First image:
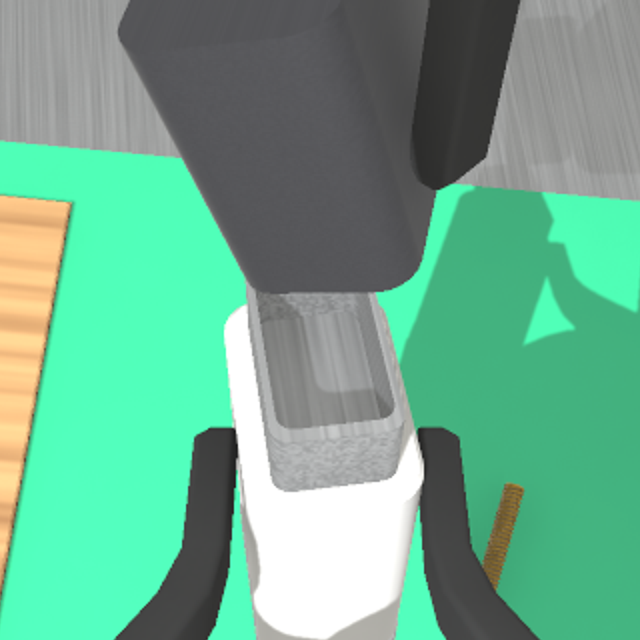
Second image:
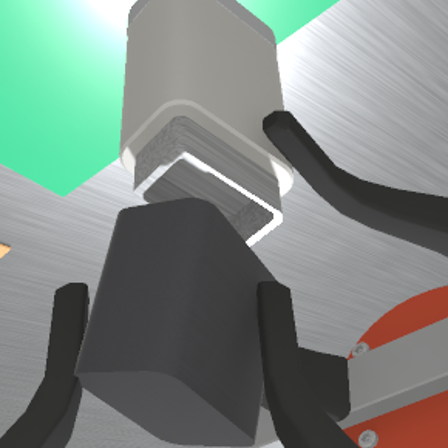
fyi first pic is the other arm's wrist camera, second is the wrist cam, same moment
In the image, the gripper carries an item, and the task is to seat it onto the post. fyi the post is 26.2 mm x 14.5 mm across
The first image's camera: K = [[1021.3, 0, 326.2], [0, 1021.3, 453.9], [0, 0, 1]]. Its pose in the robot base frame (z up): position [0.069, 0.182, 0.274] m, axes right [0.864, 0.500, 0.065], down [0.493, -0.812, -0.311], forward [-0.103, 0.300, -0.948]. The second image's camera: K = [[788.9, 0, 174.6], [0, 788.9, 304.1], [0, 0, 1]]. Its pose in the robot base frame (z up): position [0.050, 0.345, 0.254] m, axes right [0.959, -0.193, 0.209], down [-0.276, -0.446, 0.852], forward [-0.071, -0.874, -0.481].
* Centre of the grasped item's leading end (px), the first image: [354, 177]
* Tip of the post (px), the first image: [321, 339]
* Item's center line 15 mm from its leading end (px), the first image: [311, 53]
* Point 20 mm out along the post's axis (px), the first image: [324, 202]
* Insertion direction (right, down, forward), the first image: [-0.02, 0.55, 0.83]
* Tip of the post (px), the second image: [209, 206]
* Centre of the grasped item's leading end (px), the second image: [202, 252]
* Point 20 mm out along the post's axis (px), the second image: [212, 289]
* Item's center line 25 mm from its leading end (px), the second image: [171, 394]
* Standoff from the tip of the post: 17.6 mm
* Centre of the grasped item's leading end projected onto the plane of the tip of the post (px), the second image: [200, 179]
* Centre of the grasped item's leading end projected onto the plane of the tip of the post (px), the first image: [348, 298]

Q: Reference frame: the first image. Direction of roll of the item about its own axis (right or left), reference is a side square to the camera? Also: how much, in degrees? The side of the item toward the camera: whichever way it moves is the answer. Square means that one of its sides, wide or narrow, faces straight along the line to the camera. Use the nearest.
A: Left, 25°

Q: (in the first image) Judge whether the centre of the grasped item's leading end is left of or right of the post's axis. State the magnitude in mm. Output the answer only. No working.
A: Right, 2.8 mm

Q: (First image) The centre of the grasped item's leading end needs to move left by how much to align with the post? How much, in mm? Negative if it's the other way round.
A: 2.8

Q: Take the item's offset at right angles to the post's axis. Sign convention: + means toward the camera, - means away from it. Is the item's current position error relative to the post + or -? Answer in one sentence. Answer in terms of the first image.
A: The error is -.

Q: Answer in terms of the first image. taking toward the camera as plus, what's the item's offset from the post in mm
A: -6.3 mm

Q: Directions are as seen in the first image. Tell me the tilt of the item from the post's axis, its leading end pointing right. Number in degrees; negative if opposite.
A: 17

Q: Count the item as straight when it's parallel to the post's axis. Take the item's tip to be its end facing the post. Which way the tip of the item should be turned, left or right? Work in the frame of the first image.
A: It should be turned to the left.

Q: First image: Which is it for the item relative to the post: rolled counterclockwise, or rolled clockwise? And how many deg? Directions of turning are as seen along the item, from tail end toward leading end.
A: Clockwise, 22°

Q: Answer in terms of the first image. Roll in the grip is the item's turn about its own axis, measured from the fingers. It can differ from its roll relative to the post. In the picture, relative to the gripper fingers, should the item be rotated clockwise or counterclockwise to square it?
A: It should be rotated clockwise.

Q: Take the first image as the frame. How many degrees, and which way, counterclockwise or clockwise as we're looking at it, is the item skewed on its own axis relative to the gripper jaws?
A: 30 degrees counterclockwise

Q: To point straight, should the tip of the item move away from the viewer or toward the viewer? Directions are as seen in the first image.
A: toward

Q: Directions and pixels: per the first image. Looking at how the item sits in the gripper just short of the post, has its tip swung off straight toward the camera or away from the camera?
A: Its tip has swung 3° away from the camera.
